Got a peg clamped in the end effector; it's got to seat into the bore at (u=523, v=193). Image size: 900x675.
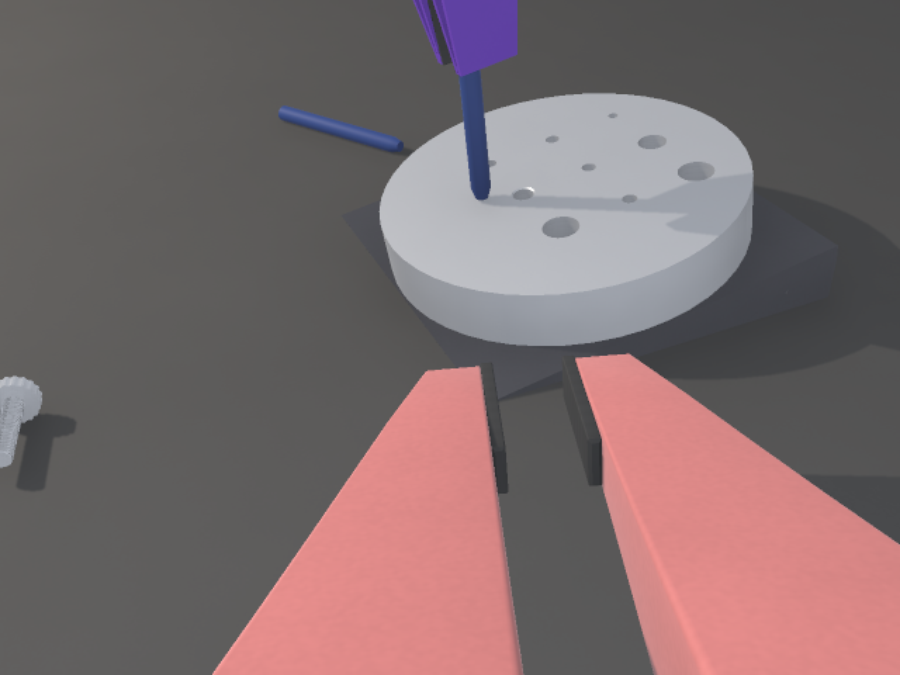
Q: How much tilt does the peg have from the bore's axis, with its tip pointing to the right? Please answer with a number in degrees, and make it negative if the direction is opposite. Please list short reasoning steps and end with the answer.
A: Tip at [481, 196]
30 mm back along its center line: [472, 104]
If it were straight, that would be at [464, 101]
The difference has a component of 7.3 px to the right
At about 3.75 px/mm, that's 7.3 / 3.75 = 1.9 mm
Its tail end leans asin(1.9 / 30) = 4° that way, so its tip points to the left
=> -4
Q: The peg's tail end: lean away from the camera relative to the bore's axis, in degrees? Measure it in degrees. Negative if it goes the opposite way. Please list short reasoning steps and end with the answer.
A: Tip at [481, 196]
30 mm back along its center line: [472, 104]
If it were straight, that would be at [464, 101]
The difference has a component of 3.6 px nearer to the camera
At about 1.69 px/mm, that's 3.6 / 1.69 = 2.1 mm
Its tail end leans asin(2.1 / 30) = 4° that way, so its tip points further from the camera
=> -4
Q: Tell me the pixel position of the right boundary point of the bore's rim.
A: [533, 191]
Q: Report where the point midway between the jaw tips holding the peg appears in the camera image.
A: [477, 58]
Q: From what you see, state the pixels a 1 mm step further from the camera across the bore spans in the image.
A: 1.8
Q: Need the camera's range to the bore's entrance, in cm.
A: 28.6 cm
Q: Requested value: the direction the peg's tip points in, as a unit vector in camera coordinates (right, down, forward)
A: [0.10, 0.73, 0.68]
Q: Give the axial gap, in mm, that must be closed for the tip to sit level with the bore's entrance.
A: 1.2 mm
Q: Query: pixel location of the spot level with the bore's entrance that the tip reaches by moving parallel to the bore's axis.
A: [482, 200]
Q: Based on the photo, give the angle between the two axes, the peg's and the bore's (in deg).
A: 6
